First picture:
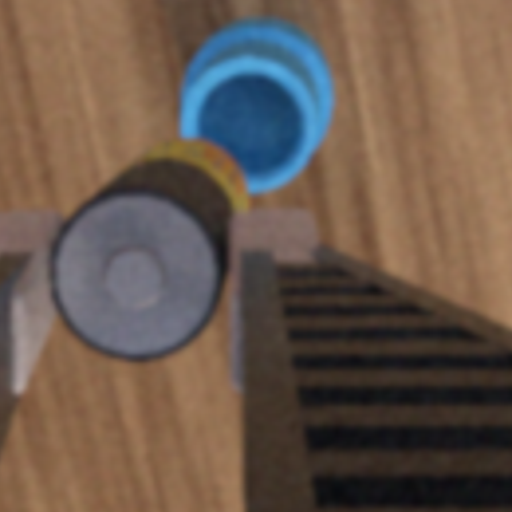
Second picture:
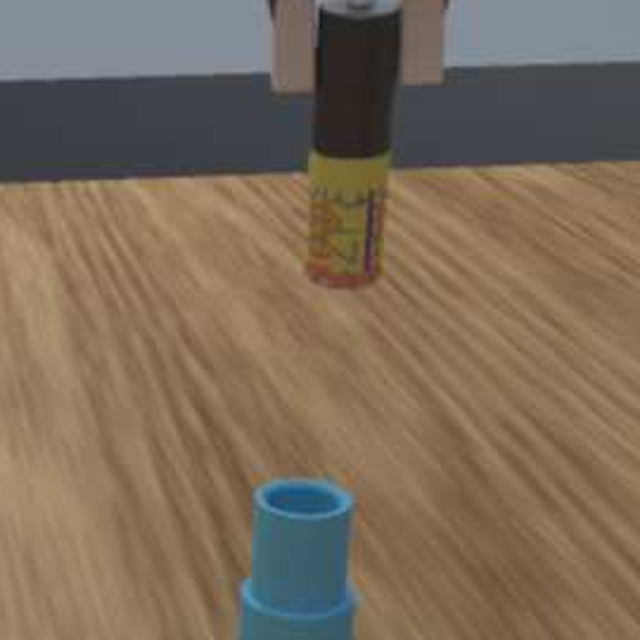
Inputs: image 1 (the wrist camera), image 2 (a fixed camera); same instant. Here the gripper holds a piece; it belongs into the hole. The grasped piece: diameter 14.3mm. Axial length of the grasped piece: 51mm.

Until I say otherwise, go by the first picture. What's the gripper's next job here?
Tilt the piece's tail end 5.6° down in the image, pivoting on its leading end. Move the piece 4.6 mm right and 0.6 mm up in the image. Then slide it straight in.
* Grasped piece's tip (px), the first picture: (185, 200)
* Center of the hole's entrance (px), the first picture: (248, 125)
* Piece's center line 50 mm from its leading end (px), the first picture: (135, 275)
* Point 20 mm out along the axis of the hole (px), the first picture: (240, 152)
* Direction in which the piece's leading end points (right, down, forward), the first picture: [0.07, -0.04, 1.00]
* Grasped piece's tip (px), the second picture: (342, 276)
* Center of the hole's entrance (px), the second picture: (303, 497)
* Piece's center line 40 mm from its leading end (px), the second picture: (356, 64)
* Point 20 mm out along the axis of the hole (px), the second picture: (309, 403)
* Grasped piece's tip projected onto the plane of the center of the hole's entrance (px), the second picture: (326, 497)
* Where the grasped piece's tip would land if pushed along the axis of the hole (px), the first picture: (215, 129)
